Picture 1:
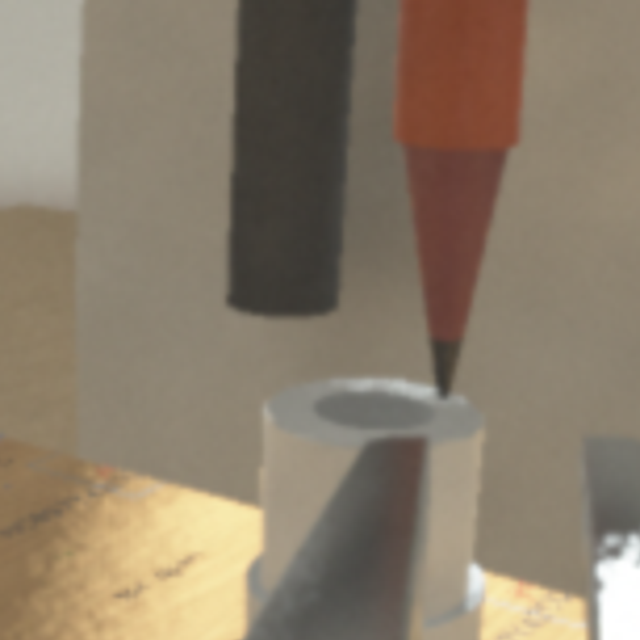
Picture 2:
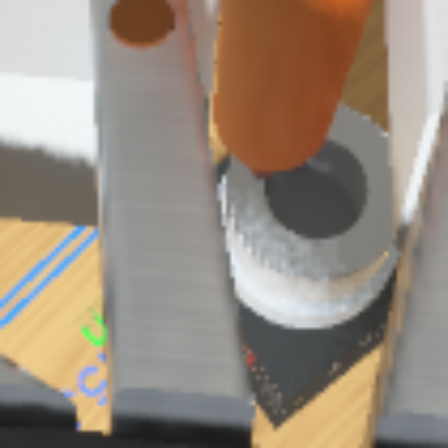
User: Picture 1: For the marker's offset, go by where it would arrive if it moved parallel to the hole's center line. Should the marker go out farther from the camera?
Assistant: No

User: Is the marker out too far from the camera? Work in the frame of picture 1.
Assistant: Yes

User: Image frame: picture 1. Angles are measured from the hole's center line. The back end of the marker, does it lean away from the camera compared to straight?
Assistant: No

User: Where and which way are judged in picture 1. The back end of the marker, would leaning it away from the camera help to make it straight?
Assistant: Yes

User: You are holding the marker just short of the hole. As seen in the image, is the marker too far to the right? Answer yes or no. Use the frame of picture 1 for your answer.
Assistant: Yes

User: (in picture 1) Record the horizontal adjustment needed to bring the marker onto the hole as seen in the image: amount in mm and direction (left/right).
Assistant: 8.4 mm left

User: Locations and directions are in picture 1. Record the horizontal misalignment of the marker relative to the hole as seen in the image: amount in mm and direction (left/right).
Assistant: 8.4 mm right

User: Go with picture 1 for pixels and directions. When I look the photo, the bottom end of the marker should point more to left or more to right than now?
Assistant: left
